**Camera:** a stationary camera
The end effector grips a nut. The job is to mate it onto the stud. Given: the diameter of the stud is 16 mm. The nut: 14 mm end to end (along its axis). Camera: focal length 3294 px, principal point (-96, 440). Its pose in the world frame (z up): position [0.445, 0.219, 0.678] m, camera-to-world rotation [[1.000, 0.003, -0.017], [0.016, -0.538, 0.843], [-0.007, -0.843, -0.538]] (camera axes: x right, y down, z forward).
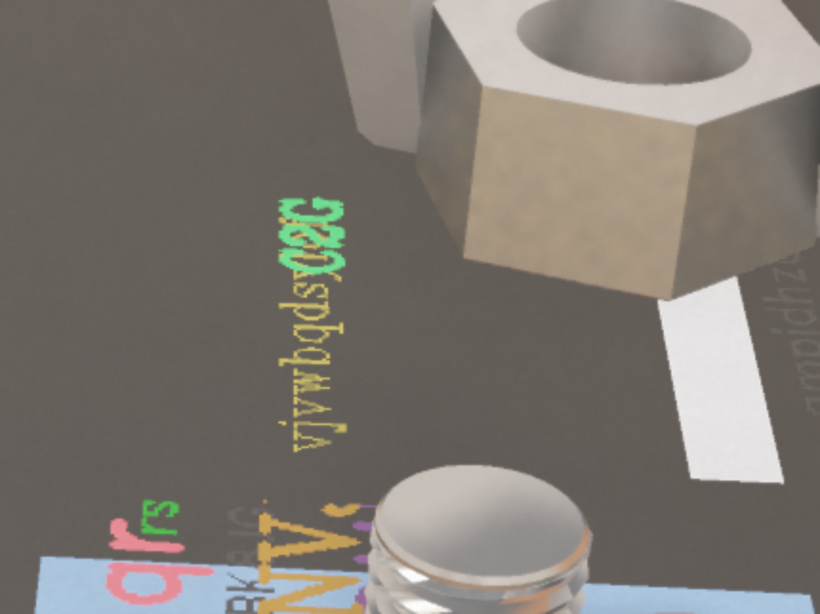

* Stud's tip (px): (482, 519)
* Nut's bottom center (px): (609, 209)
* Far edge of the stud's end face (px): (489, 466)
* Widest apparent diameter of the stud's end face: 202 px
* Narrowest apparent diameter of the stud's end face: 110 px
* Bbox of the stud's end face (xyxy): [381, 465, 583, 576]
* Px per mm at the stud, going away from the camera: 7.6
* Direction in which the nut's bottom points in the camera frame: [-0.01, 0.86, 0.50]
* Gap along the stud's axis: 17.4 mm
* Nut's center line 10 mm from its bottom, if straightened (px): (625, 86)
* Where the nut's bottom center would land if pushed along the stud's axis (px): (585, 411)
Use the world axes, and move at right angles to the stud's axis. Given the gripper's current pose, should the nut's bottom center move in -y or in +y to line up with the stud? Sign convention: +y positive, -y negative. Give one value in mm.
-14.7
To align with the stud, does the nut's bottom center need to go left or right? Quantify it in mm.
6.5 mm left
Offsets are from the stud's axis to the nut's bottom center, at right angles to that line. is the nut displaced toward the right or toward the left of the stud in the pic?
toward the right
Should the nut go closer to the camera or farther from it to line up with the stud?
Closer
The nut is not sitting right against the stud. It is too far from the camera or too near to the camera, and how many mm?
Too far from the camera, by 16.4 mm.
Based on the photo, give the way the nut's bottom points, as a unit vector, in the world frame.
[-0.02, -0.04, -1.00]
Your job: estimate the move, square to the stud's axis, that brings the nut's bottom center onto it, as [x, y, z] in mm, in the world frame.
[-9.7, -14.7, 0.0]
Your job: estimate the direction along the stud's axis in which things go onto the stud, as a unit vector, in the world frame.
[0.00, 0.00, -1.00]
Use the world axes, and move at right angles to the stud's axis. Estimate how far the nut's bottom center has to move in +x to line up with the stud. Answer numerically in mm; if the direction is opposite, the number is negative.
-9.7
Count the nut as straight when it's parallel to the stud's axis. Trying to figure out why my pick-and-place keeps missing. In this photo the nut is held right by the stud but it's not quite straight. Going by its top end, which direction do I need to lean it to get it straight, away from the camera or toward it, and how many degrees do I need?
Toward the camera, 3°
